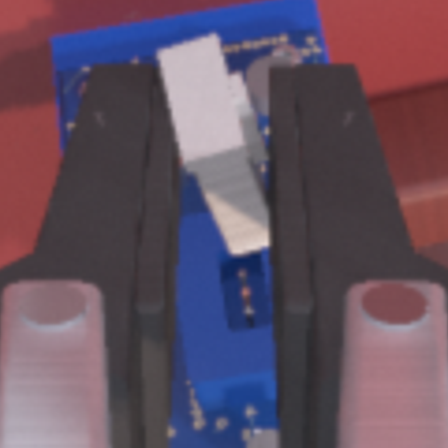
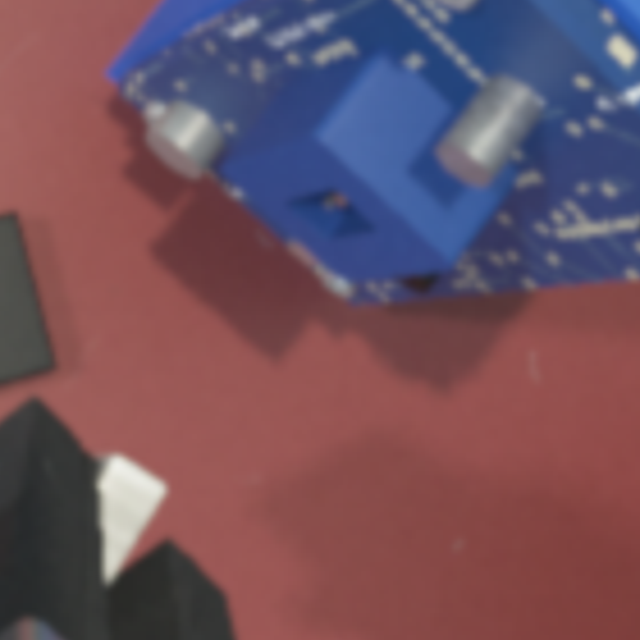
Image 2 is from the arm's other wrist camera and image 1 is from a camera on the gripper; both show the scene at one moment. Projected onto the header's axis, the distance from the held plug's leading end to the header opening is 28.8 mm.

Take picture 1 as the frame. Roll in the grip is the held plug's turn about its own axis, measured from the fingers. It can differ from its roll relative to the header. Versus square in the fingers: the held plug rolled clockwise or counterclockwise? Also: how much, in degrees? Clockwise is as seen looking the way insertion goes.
Counterclockwise, 12°
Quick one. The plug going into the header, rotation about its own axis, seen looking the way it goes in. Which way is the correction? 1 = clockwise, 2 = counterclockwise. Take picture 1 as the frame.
1
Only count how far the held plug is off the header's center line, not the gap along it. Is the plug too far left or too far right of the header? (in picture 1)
right
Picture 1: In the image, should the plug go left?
Yes
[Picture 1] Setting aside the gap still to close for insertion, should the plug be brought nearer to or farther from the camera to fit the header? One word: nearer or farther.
farther
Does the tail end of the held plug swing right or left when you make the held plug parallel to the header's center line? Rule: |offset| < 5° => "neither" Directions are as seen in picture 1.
Right
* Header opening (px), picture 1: (244, 287)
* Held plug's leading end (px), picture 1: (244, 204)
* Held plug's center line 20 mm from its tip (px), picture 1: (202, 103)
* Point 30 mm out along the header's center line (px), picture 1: (220, 164)
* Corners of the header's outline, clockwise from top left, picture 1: (216, 251), (259, 243), (273, 325), (228, 332)
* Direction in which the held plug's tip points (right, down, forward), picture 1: [0.20, 0.51, 0.84]
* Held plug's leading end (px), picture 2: (127, 469)
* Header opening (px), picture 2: (329, 215)
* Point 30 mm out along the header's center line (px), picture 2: (119, 491)
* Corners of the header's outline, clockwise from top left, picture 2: (282, 201), (334, 188), (379, 230), (325, 240)
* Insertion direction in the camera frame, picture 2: [0.61, -0.79, 0.09]
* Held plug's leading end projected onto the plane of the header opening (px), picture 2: (336, 196)
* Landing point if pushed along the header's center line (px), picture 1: (264, 318)
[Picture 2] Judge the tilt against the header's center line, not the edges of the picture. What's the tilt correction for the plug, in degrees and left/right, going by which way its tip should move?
6° right
